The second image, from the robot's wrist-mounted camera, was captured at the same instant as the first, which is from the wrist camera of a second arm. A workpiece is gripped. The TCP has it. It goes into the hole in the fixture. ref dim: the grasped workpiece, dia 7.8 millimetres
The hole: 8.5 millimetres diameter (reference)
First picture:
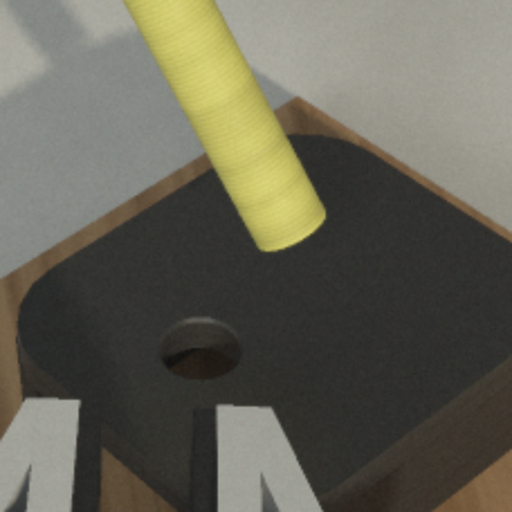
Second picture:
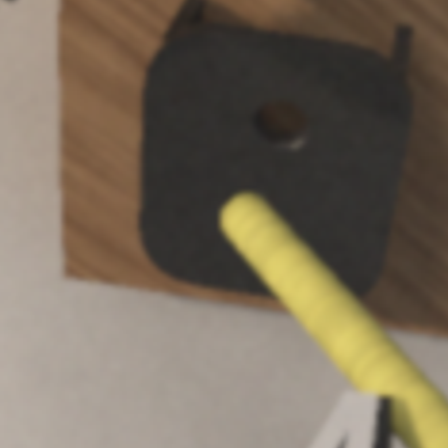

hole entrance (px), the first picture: (200, 348)
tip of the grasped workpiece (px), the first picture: (291, 228)
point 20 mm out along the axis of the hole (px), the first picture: (200, 208)
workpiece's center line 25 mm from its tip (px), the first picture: (178, 19)
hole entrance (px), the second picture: (281, 124)
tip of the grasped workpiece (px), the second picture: (244, 216)
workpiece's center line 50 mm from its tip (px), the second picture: (404, 397)
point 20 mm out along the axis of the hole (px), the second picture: (261, 191)
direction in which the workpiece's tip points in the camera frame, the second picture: [-0.50, -0.55, 0.66]
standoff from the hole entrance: 13 mm
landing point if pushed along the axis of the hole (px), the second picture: (258, 173)
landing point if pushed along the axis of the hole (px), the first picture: (287, 316)
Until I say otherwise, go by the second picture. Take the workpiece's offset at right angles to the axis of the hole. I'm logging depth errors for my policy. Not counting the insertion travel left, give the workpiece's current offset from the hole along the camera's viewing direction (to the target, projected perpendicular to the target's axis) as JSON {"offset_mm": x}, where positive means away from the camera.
{"offset_mm": 10}
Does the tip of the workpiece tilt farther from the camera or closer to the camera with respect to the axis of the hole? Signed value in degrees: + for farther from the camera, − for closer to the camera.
+14
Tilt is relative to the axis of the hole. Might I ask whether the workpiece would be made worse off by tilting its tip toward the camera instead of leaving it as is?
No
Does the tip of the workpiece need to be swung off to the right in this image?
Yes.
